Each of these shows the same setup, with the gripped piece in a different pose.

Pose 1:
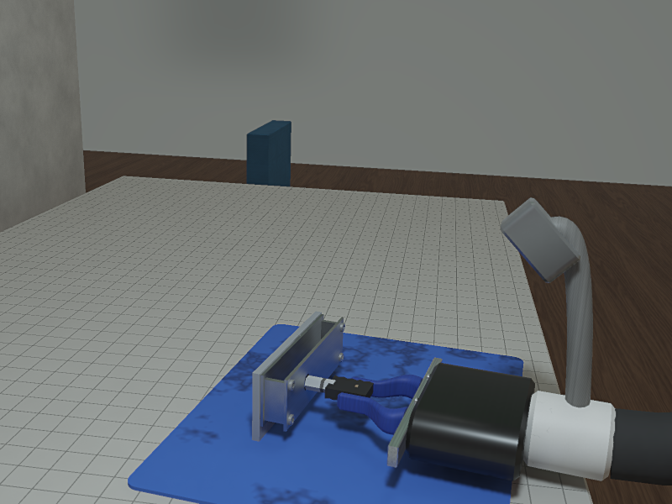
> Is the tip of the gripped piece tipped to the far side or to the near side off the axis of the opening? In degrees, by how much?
0.1° to the far side

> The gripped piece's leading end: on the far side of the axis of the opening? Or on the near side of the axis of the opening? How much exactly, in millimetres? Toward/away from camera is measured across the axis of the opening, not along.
0.1 mm to the far side

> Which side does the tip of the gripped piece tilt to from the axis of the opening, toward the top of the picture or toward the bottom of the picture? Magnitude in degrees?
0.1° up

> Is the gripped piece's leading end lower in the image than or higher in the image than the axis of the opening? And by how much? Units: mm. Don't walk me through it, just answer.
0.2 mm lower
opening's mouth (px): x=306, y=381
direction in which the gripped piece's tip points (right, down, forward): [-0.95, -0.13, 0.30]

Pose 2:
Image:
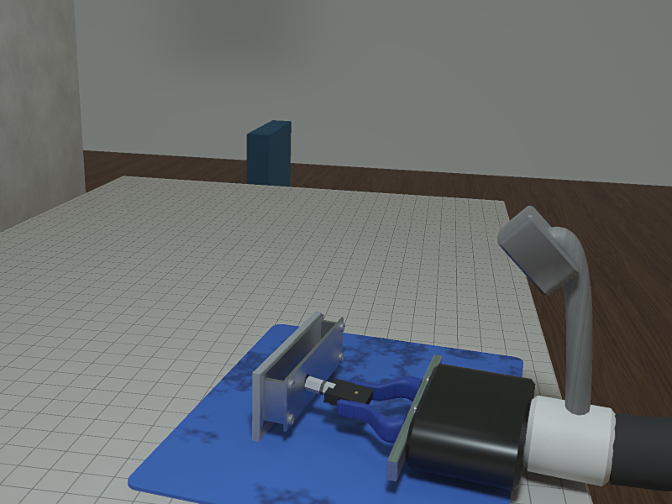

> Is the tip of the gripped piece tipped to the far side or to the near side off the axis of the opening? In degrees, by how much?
1.4° to the near side

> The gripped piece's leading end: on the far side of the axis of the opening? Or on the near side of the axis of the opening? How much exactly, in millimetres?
1.3 mm to the near side

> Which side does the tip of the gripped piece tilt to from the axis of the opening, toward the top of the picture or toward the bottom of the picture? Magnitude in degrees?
6.0° up

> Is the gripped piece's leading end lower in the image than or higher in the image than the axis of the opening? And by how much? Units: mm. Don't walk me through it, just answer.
0.6 mm lower
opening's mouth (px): x=306, y=381
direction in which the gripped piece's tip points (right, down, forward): [-0.93, -0.23, 0.29]

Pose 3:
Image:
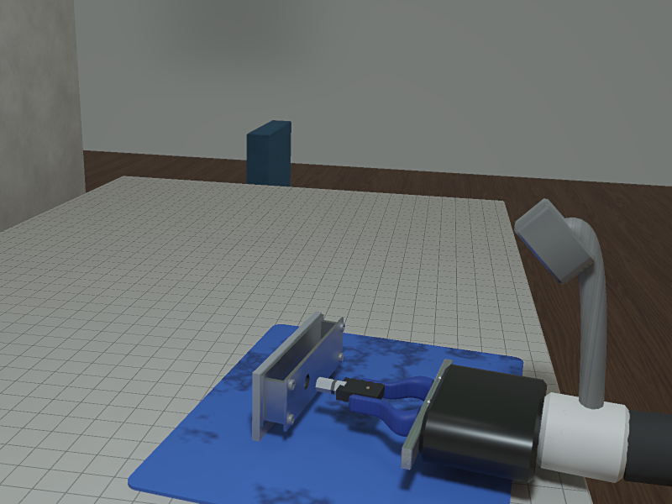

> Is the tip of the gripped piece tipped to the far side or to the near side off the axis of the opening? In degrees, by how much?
0.0°

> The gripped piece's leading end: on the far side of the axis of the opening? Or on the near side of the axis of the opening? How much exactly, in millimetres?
0.0 mm

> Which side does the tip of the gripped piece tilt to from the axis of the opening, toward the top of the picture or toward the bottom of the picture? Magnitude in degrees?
0.0°

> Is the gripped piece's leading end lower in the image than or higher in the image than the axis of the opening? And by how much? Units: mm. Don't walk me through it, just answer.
0.0 mm
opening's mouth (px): x=306, y=381
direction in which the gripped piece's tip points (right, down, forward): [-0.95, -0.12, 0.30]

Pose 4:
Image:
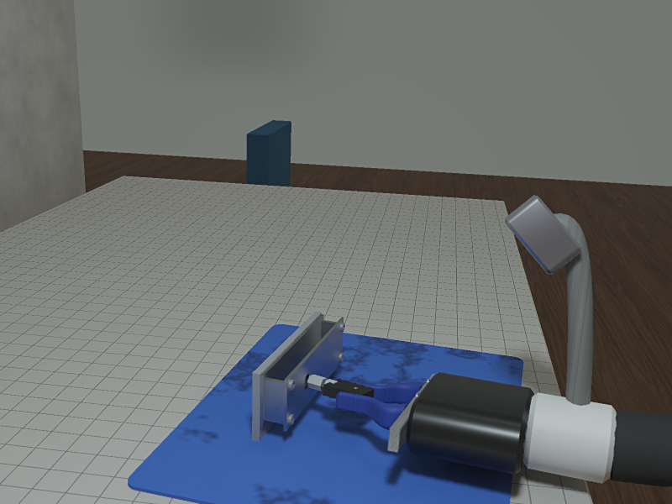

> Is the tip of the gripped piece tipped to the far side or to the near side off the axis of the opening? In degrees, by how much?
11.8° to the far side

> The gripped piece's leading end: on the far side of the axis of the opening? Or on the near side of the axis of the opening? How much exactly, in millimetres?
4.4 mm to the far side

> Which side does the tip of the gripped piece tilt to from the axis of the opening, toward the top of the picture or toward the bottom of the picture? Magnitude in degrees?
5.1° up

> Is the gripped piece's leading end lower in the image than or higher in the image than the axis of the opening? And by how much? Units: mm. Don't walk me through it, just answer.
1.2 mm higher
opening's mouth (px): x=306, y=381
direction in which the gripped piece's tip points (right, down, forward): [-0.85, -0.16, 0.50]

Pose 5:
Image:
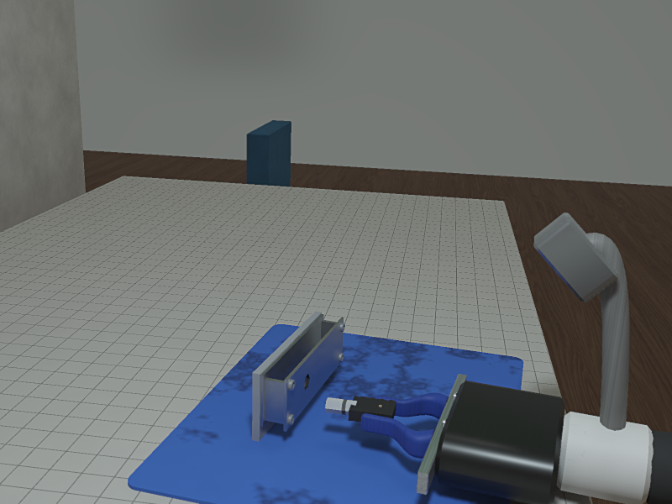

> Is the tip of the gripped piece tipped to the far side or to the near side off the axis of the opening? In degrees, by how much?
5.6° to the near side

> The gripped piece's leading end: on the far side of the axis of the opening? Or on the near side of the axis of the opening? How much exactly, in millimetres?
13.1 mm to the near side

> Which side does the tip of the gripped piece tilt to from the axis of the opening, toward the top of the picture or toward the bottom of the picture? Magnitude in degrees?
3.6° down

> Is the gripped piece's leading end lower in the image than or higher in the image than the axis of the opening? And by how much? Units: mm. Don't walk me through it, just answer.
11.7 mm lower
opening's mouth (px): x=306, y=381
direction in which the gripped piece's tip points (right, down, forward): [-0.98, -0.08, 0.19]

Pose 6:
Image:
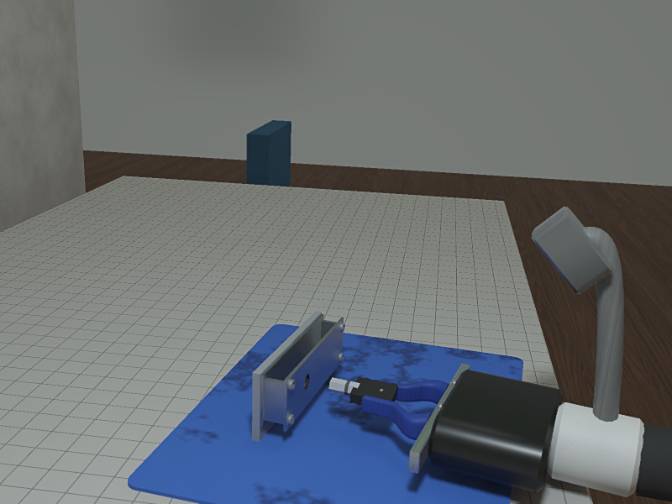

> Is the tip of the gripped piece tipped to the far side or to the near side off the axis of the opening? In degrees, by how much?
1.5° to the near side

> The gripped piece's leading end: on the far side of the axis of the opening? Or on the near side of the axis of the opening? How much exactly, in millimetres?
2.4 mm to the far side

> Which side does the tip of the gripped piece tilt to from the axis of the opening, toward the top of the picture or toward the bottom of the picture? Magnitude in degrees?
1.3° up

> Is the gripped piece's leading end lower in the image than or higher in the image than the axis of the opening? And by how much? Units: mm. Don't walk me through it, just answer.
1.2 mm higher
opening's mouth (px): x=306, y=381
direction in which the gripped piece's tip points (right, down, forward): [-0.95, -0.15, 0.27]

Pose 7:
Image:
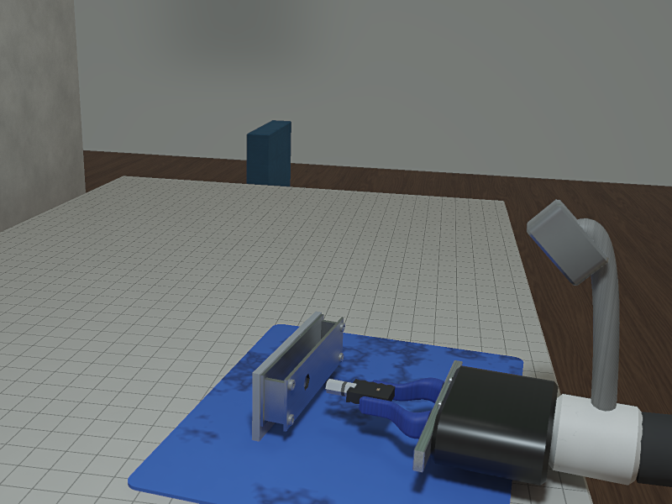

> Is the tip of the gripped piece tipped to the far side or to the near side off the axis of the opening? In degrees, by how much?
0.0°

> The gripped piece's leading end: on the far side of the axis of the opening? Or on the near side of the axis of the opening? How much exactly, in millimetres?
0.0 mm

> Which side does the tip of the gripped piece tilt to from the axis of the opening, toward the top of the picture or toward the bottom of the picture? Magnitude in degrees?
0.1° down

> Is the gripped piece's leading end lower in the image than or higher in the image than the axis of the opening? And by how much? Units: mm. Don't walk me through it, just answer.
0.0 mm
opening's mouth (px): x=306, y=381
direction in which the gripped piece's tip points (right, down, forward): [-0.95, -0.12, 0.30]
